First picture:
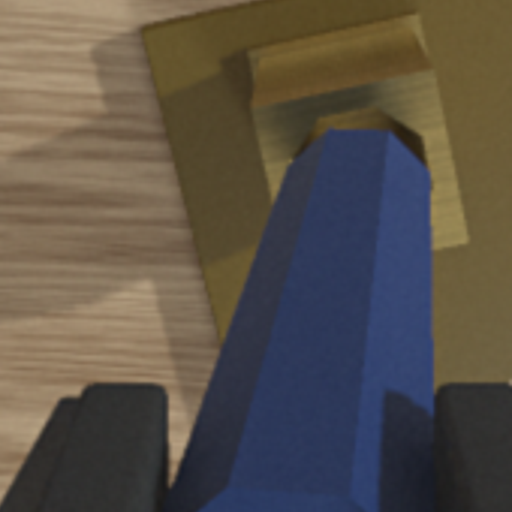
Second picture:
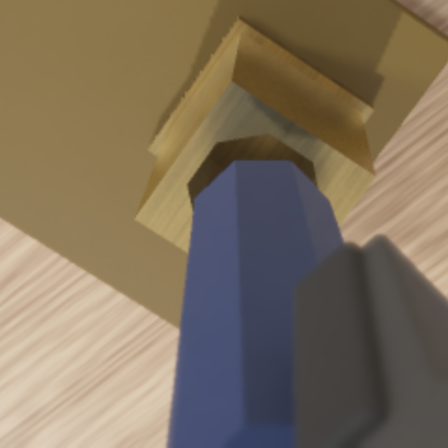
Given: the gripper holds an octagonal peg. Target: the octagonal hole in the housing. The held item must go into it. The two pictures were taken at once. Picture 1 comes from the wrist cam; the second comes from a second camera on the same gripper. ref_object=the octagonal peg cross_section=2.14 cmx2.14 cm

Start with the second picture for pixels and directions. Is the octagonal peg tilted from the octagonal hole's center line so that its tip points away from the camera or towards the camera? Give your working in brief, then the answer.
If it were straight, the octagonal peg would be seen about 24° from end-on
It's seen about 18° from end-on
Its tail end leans 24 - 18 = 6° towards the camera, so its tip points away from the camera
=> Away
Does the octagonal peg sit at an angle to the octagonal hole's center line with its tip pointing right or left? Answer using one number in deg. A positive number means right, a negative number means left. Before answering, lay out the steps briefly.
Tip at (261, 226)
50 mm back along its center line: (277, 371)
If it were straight, that would be at (249, 416)
The difference has a component of 23.8 px right
At about 9.17 px/mm, that's 23.8 / 9.17 = 2.6 mm
Its tail end leans asin(2.6 / 50) = 3° that way, so its tip points left
=> -3
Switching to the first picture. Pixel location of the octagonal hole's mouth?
(361, 176)
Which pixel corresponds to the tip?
(357, 197)
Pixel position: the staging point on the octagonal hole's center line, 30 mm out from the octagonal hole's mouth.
(374, 250)
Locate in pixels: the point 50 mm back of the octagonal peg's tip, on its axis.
(327, 382)
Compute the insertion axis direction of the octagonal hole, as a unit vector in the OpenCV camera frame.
[0.00, -0.19, 0.98]
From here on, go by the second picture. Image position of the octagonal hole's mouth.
(254, 198)
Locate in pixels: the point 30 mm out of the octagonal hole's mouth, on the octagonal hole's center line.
(248, 280)
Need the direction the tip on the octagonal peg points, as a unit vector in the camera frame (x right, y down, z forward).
[-0.06, -0.09, 0.99]
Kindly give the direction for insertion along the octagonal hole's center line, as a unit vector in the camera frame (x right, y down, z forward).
[0.00, -0.19, 0.98]
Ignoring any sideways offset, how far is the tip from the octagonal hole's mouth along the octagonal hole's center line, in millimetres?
12.2 mm
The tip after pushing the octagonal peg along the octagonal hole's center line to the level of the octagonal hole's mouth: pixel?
(263, 197)
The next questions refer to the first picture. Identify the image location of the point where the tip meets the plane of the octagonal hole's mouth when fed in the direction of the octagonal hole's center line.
(353, 171)
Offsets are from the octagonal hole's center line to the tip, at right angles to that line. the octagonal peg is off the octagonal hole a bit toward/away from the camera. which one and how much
toward, 1.0 mm
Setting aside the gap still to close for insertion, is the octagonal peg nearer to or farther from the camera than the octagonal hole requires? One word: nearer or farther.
nearer
